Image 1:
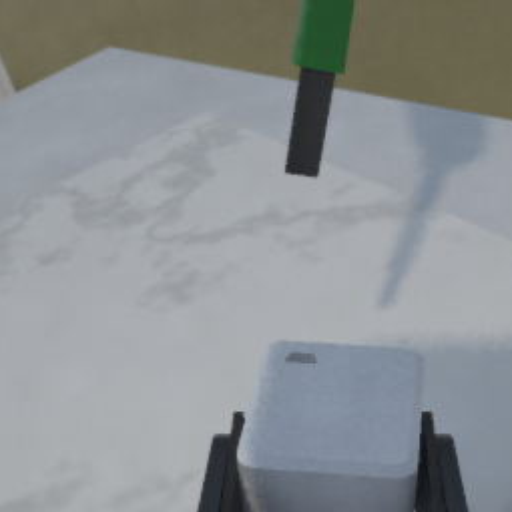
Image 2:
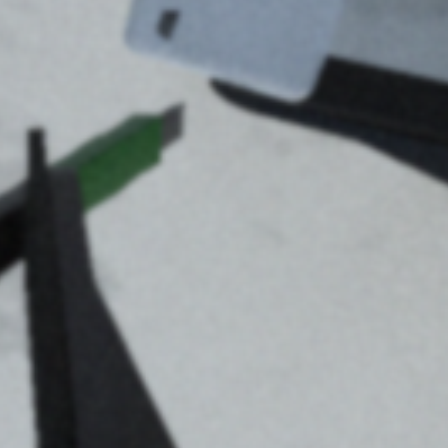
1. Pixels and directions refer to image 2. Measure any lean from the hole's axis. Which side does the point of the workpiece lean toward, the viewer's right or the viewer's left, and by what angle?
The viewer's right, 16°
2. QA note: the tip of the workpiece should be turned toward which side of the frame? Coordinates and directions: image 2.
Left
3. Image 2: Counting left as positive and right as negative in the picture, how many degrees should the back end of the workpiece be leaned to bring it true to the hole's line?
-16°
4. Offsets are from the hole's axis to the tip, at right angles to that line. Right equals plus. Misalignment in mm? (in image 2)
2.7 mm
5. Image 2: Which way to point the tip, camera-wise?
Toward the camera.
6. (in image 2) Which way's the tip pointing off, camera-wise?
Away from the camera.
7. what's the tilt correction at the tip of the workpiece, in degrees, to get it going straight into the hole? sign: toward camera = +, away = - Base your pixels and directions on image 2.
+13°
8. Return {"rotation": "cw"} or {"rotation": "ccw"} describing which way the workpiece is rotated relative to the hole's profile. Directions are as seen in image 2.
{"rotation": "ccw"}
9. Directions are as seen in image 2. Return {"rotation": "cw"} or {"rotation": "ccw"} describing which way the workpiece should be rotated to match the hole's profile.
{"rotation": "cw"}
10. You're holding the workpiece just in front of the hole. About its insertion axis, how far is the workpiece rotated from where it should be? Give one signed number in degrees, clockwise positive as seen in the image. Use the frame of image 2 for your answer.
-20°
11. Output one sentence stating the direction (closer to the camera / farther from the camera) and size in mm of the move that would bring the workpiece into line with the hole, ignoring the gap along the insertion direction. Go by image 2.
Move it 0.7 mm farther from the camera.
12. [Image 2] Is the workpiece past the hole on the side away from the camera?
No
